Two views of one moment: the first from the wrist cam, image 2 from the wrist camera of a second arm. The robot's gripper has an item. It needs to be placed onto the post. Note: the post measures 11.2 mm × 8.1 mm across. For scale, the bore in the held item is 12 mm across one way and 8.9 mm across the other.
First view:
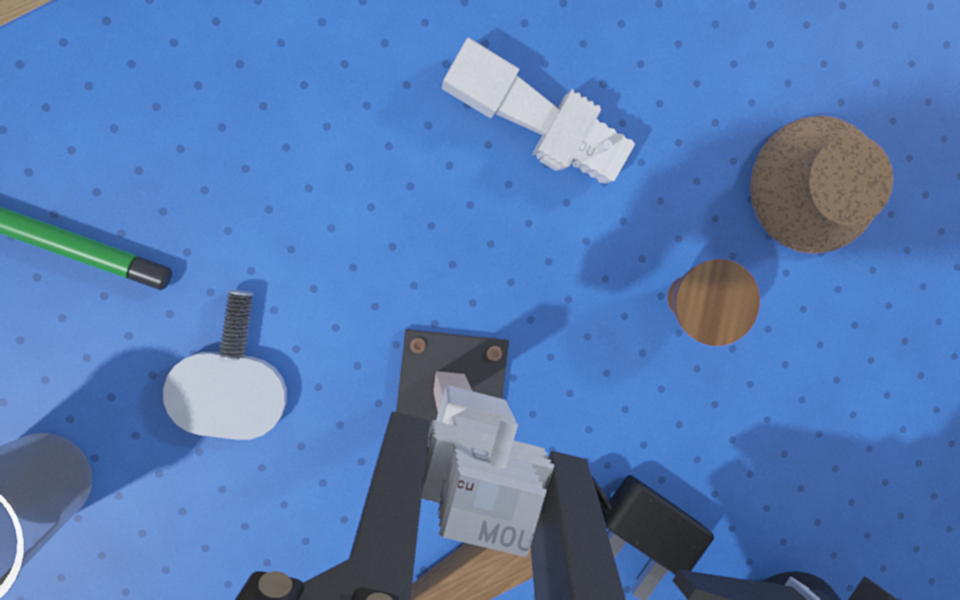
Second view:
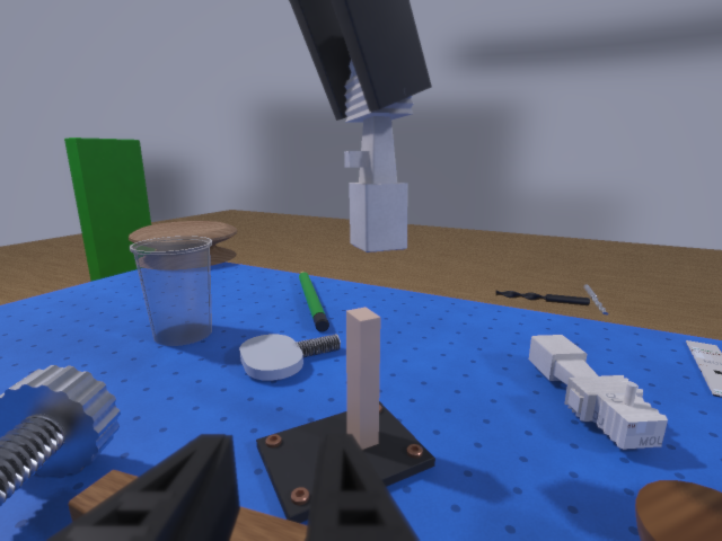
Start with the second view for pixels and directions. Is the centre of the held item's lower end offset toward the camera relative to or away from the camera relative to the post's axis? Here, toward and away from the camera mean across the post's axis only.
away

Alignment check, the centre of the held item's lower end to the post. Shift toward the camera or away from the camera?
toward

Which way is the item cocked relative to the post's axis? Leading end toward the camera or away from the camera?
toward

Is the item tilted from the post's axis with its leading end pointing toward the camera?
yes

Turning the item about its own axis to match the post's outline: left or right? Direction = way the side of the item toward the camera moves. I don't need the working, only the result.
right

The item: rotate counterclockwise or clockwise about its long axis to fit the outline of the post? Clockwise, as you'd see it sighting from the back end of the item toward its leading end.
counterclockwise

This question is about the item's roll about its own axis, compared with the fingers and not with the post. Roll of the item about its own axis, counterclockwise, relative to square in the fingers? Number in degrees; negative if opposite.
0

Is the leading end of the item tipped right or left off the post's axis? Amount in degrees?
right, 1°

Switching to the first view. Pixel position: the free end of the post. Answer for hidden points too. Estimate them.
(459, 415)

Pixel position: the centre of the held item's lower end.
(469, 417)

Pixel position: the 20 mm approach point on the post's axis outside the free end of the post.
(465, 432)

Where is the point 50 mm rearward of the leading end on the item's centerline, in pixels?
(483, 474)

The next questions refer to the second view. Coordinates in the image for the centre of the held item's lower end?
(377, 246)

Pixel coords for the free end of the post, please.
(363, 313)

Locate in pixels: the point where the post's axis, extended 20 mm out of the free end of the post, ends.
(363, 260)

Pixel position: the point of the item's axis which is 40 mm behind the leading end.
(377, 125)

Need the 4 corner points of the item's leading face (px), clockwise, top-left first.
(349, 243), (387, 240), (408, 249), (366, 252)

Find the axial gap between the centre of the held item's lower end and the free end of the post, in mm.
24.4 mm

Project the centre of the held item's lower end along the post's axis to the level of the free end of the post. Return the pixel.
(376, 311)

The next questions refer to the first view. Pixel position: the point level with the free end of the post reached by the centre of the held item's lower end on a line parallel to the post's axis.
(462, 398)
